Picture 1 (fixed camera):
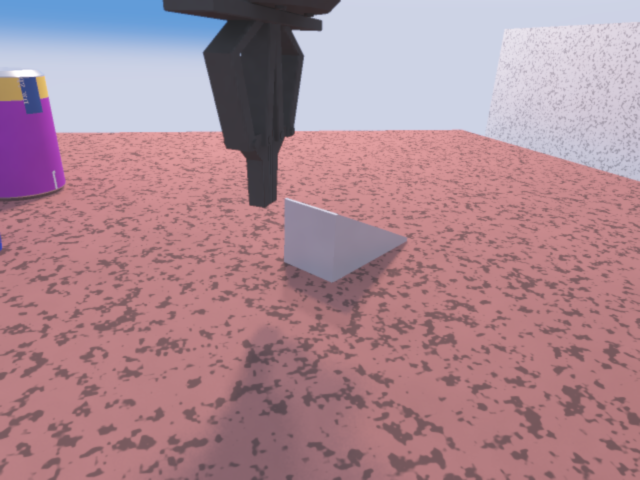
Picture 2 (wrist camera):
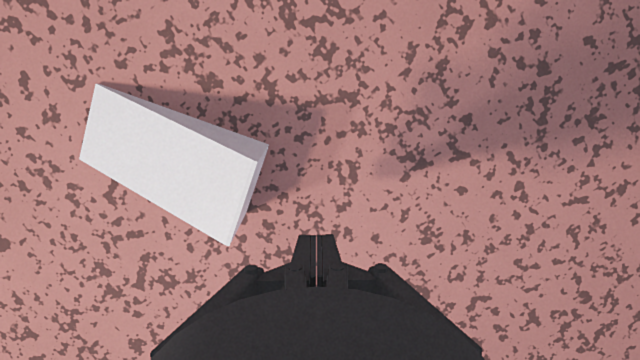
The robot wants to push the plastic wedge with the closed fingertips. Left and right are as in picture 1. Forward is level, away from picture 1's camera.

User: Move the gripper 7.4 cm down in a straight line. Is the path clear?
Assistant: No
